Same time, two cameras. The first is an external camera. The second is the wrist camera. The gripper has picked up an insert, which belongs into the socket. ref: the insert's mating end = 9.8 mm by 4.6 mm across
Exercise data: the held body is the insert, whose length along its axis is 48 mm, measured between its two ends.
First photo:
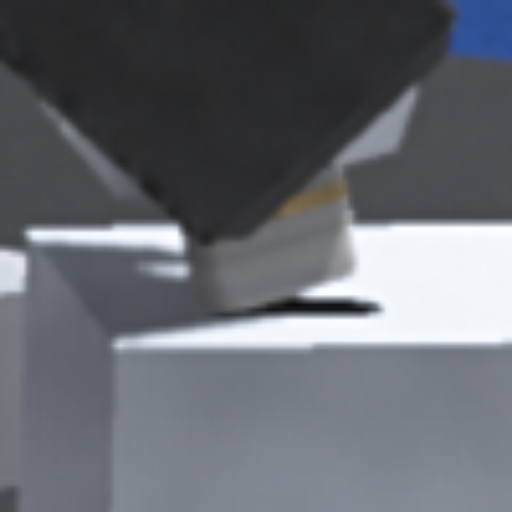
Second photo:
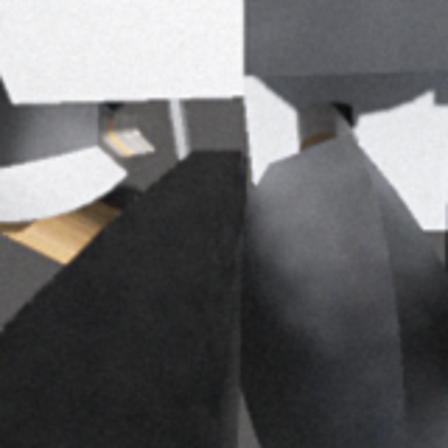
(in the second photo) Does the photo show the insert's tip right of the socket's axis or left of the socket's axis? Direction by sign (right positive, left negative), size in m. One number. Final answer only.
0.000

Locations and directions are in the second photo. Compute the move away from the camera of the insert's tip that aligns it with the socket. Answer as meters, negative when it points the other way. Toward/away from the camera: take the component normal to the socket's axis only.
0.001

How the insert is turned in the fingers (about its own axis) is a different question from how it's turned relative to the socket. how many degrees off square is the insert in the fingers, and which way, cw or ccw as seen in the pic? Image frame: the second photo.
27° ccw

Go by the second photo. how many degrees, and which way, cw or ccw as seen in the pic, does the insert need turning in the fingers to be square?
27° cw

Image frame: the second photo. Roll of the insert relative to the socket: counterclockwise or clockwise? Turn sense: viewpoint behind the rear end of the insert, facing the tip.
Counterclockwise

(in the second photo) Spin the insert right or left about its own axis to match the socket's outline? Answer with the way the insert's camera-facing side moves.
Right

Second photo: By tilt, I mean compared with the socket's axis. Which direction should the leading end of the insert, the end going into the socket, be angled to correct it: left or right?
right

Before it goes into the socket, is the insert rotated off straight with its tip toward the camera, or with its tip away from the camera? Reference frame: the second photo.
It's rotated with its tip away from the camera.

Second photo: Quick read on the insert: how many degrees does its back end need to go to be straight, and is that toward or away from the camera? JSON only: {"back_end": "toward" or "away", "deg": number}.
{"back_end": "away", "deg": 11}
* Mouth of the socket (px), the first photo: (291, 307)
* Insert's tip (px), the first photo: (277, 291)
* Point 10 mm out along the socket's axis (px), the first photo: (297, 127)
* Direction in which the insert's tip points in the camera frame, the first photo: [0.17, 0.98, 0.10]
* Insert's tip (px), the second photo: (327, 127)
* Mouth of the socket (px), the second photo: (329, 122)
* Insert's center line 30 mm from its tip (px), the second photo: (361, 372)
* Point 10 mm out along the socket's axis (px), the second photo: (333, 206)
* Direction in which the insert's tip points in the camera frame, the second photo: [-0.09, -0.83, 0.55]
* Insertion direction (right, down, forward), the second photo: [-0.02, -0.92, 0.38]
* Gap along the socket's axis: 0.001 m
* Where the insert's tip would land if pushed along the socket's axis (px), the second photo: (327, 119)
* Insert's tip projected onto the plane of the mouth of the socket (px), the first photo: (276, 309)

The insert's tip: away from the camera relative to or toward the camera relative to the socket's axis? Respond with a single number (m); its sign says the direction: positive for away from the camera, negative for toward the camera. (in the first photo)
0.000
